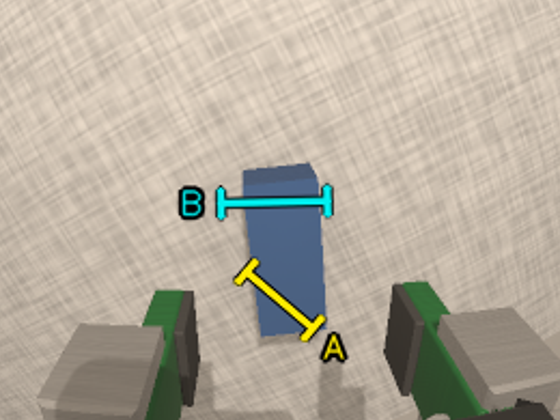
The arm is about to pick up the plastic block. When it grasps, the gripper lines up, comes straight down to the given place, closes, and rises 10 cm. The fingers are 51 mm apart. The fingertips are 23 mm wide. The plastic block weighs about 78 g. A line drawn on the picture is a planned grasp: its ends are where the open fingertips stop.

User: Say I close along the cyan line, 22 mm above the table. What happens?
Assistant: It's held firmly, and lifts cleanly.
